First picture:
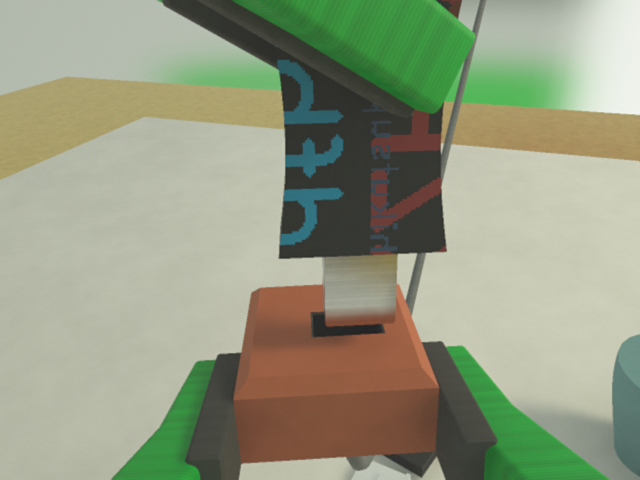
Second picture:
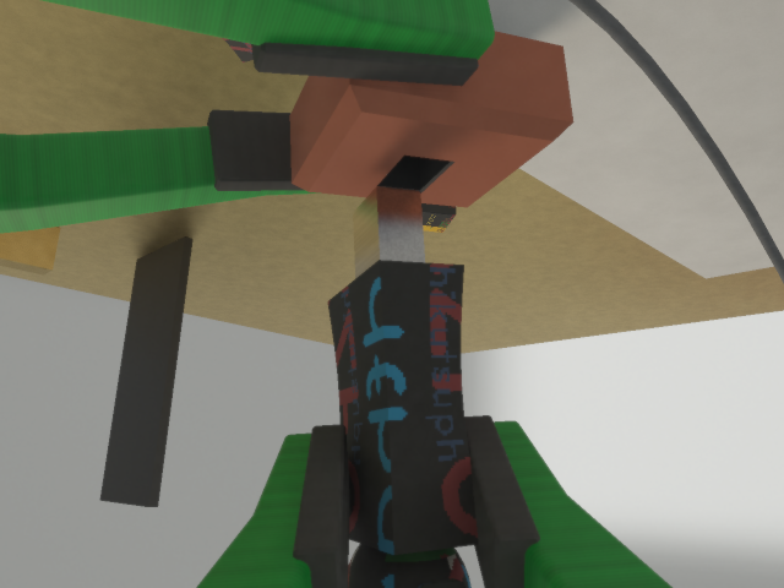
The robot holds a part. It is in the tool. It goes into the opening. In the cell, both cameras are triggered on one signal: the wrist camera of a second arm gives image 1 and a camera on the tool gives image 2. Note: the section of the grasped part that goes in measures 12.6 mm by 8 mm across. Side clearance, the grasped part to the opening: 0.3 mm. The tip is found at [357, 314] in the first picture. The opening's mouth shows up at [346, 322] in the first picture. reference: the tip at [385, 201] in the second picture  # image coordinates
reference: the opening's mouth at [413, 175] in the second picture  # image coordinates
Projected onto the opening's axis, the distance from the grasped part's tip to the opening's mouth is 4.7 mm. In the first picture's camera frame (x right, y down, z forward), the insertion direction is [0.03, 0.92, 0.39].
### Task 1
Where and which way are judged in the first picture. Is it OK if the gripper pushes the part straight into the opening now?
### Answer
No. Shift the part 2.2 mm to the left and 4.8 mm further from the camera. Then push it straight in.
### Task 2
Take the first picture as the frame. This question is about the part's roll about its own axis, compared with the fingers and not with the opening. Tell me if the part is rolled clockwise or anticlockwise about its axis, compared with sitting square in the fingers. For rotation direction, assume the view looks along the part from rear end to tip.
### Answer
Clockwise
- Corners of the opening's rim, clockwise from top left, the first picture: [312, 313], [376, 309], [383, 332], [313, 336]
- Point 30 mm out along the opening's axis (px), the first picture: [343, 175]
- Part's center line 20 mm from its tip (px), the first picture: [358, 213]
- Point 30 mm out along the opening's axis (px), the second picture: [425, 341]
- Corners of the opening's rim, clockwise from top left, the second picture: [405, 156], [452, 162], [420, 192], [377, 187]
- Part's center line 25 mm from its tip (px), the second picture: [393, 341]
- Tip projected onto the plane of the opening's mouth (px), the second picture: [383, 176]
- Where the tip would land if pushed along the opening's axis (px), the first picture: [358, 335]
